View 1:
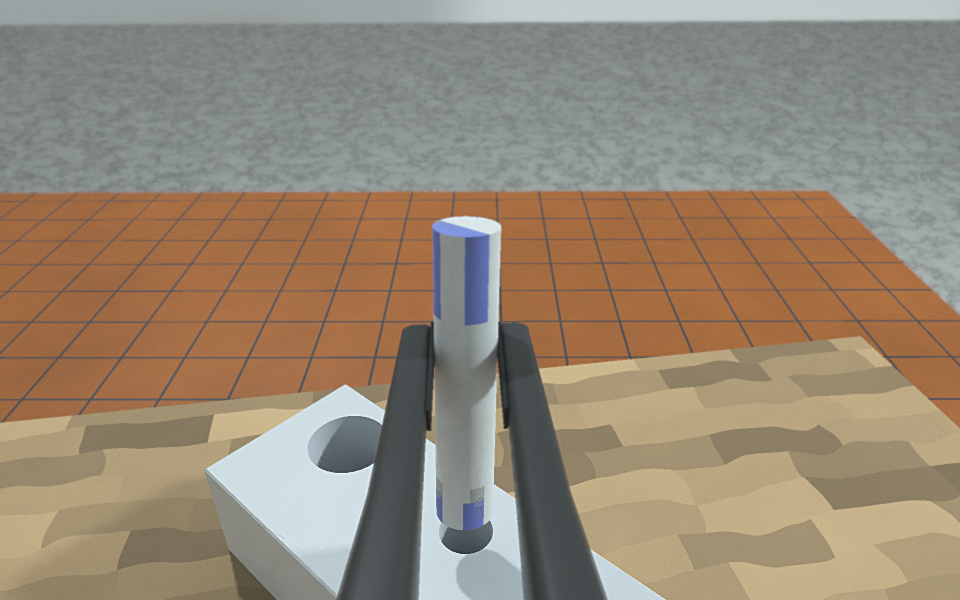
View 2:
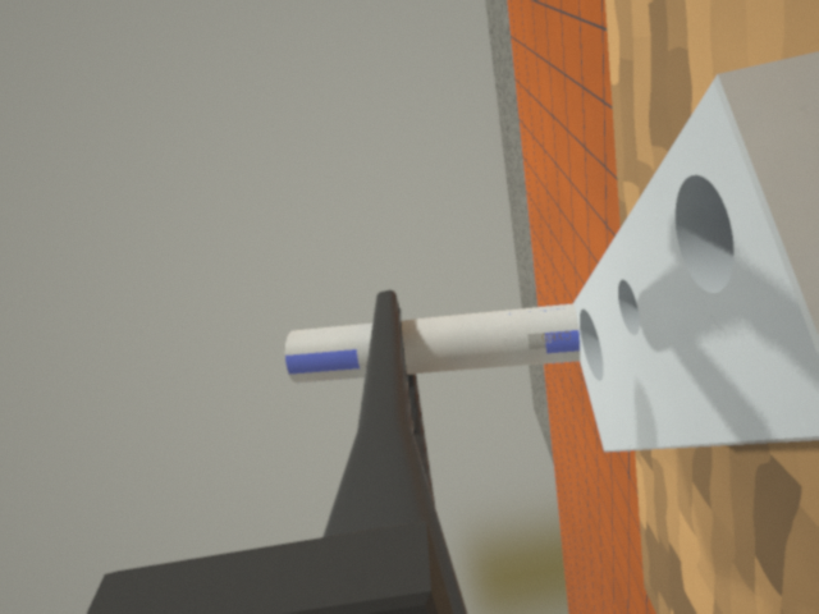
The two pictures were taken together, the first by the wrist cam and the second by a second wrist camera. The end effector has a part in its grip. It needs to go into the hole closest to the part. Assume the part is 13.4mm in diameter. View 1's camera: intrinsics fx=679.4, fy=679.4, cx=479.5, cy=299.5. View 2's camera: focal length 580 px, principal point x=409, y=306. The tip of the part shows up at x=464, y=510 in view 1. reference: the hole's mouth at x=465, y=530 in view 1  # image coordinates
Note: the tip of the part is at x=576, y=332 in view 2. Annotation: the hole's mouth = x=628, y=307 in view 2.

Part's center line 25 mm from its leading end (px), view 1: x=465, y=420
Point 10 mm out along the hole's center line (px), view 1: x=465, y=504
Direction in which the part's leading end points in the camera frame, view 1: [-0.01, 0.92, 0.39]
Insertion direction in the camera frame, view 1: [0.01, 0.84, 0.54]
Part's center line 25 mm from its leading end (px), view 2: x=469, y=341
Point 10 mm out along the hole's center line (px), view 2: x=586, y=316
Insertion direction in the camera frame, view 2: [0.98, -0.20, -0.06]
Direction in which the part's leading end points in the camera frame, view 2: [0.98, -0.10, -0.18]
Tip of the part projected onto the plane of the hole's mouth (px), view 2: x=637, y=320
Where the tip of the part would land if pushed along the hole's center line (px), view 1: x=465, y=549
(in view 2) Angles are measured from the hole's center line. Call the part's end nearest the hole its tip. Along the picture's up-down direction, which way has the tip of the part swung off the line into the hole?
Downward
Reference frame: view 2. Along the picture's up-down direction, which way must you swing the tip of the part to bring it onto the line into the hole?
Upward
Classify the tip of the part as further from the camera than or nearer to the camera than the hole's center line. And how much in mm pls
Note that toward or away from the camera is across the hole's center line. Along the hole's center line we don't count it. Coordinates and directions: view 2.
4.4 mm nearer
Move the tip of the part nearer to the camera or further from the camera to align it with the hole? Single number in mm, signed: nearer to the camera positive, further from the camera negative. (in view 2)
-4.4
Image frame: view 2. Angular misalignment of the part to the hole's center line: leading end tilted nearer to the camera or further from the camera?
Nearer
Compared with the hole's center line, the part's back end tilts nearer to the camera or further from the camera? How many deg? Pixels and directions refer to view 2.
7° further
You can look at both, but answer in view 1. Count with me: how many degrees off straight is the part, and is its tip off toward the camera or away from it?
9 degrees, toward the camera.
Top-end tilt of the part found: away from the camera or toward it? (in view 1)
The top end is tilted 9° away from the camera.
